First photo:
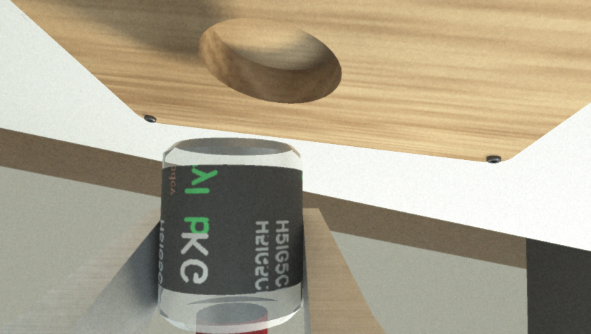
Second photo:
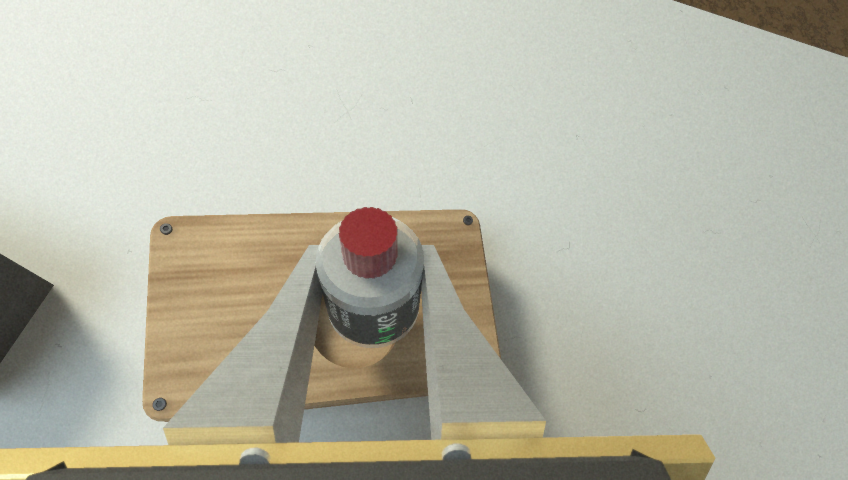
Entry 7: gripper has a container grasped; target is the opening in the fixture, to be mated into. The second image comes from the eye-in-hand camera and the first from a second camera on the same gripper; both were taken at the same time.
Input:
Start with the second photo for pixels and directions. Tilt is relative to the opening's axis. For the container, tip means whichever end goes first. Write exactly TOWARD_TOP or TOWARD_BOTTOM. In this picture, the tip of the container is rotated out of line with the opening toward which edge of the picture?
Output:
TOWARD_BOTTOM
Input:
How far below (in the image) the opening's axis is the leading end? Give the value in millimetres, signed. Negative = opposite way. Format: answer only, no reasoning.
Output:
-1
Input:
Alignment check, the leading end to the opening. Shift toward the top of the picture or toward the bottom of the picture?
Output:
Down
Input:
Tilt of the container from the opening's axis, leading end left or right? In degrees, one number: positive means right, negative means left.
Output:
10
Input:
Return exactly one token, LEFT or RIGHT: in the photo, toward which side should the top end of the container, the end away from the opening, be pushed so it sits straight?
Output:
RIGHT
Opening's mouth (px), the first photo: (270, 68)
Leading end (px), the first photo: (234, 147)
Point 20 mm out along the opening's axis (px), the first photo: (253, 148)
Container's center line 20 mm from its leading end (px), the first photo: (233, 240)
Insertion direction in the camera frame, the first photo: [0.17, -0.94, 0.29]
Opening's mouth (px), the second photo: (355, 321)
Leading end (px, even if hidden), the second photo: (373, 306)
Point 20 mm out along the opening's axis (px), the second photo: (361, 309)
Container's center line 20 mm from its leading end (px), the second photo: (371, 279)
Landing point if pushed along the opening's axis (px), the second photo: (366, 318)
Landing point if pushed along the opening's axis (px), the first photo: (252, 68)
